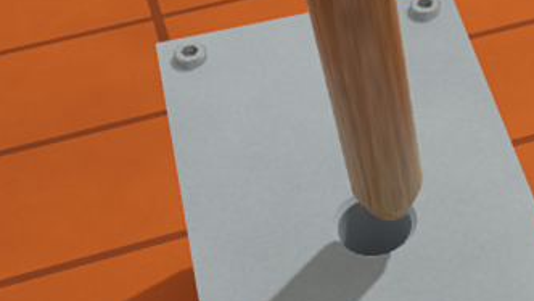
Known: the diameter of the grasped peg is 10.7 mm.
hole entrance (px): [374, 222]
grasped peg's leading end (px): [390, 200]
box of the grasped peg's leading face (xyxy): [368, 181, 412, 220]
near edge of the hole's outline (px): [377, 252]
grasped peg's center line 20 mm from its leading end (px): [377, 132]
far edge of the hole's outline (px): [370, 194]
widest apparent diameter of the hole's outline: 75 px
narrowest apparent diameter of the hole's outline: 57 px
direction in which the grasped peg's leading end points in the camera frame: [-0.01, 0.55, 0.84]
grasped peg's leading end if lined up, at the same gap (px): [371, 200]
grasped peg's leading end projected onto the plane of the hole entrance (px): [393, 223]

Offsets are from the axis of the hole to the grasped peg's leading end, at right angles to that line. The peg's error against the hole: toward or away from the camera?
Toward

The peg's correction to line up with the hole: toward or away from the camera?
Away

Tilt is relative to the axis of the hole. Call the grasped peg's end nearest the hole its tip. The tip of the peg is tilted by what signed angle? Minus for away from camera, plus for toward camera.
-11°

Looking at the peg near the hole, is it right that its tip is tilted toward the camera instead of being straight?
No

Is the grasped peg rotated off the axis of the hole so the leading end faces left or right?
right

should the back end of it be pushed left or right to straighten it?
right
